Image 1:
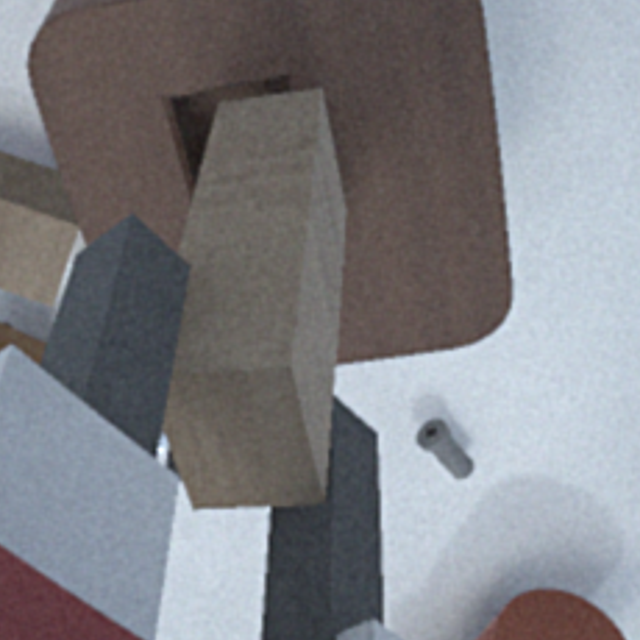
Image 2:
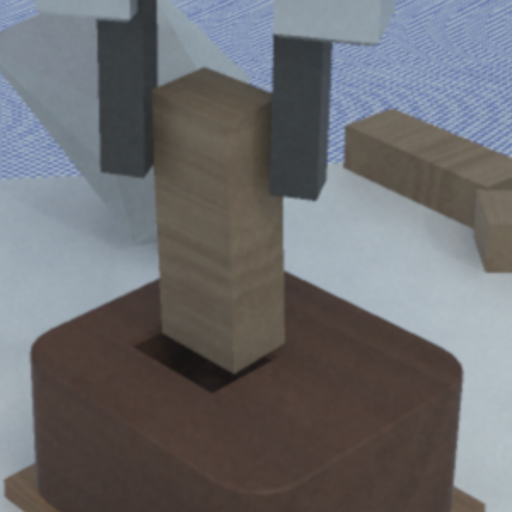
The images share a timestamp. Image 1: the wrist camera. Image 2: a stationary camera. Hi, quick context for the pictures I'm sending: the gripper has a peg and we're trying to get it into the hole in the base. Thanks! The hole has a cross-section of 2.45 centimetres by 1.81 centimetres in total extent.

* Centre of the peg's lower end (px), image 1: [284, 158]
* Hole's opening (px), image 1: [244, 159]
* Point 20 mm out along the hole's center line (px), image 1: [236, 235]
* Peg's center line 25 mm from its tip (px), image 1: [268, 257]
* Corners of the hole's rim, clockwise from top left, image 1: [168, 100], [287, 80], [317, 216], [205, 232]
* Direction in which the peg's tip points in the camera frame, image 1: [0.15, -0.47, 0.87]
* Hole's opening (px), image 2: [201, 349]
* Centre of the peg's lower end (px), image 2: [222, 337]
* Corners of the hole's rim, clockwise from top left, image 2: [132, 342], [192, 313], [272, 356], [212, 389]
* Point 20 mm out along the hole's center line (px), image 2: [202, 268]
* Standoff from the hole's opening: 0.6 mm
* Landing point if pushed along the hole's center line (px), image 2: [222, 340]
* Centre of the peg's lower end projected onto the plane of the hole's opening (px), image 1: [284, 156]
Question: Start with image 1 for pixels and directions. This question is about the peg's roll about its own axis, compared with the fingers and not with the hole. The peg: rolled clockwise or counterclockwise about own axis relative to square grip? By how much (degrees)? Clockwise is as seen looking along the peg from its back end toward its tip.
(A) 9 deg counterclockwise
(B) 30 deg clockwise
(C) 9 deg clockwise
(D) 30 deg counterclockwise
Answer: B
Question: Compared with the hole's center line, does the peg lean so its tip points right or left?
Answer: Right
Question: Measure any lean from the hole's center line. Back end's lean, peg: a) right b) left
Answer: b
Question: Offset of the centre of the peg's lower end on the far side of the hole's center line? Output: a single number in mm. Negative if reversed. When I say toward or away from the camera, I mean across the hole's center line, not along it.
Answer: -1.3
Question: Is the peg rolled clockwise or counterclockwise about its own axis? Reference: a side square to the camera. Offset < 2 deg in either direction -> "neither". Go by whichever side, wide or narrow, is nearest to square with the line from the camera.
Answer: Counterclockwise
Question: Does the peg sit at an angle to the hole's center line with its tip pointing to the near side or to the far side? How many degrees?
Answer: 1 deg to the near side
